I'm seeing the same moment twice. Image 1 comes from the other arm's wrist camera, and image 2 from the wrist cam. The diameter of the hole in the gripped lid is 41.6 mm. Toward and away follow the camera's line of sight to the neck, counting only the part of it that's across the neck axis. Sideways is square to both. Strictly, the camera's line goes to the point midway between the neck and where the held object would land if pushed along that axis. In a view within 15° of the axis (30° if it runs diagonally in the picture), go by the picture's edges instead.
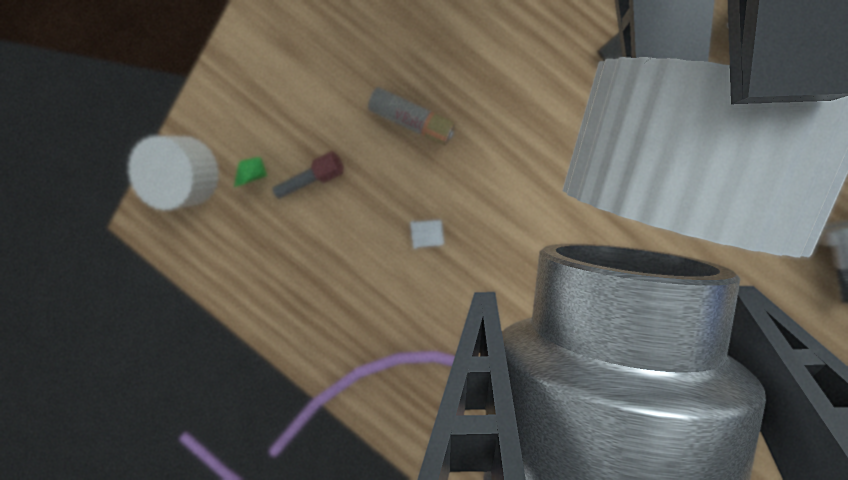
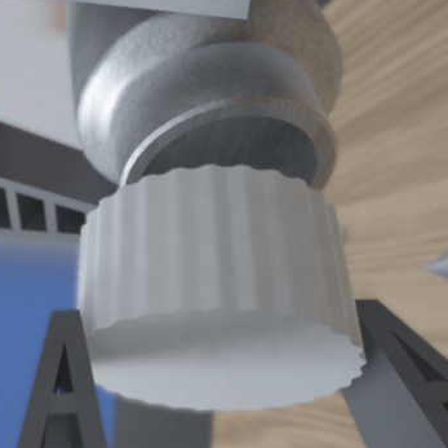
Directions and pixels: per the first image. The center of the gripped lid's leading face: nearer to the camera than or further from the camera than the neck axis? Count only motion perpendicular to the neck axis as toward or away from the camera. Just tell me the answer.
Nearer
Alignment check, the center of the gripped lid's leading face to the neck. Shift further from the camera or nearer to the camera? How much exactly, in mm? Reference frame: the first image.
3.1 mm further
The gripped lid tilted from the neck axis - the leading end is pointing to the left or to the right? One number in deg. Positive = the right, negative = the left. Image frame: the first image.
-9.7
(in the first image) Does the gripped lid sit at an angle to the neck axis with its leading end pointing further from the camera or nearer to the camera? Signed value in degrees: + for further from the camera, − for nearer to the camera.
3.1
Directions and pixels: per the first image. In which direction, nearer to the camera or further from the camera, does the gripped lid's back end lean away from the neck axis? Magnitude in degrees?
3.1° nearer
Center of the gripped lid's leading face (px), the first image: (675, 216)
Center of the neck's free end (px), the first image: (632, 258)
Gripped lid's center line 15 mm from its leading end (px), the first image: (701, 142)
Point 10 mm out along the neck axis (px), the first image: (639, 212)
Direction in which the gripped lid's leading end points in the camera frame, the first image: [-0.20, 0.94, 0.27]
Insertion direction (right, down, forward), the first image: [-0.07, 0.99, 0.15]
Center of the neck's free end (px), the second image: (224, 182)
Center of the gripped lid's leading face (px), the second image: (201, 240)
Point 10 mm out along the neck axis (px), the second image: (236, 220)
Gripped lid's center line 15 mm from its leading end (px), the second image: (205, 310)
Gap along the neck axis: 10.1 mm
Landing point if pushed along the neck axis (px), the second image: (192, 202)
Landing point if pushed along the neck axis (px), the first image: (667, 265)
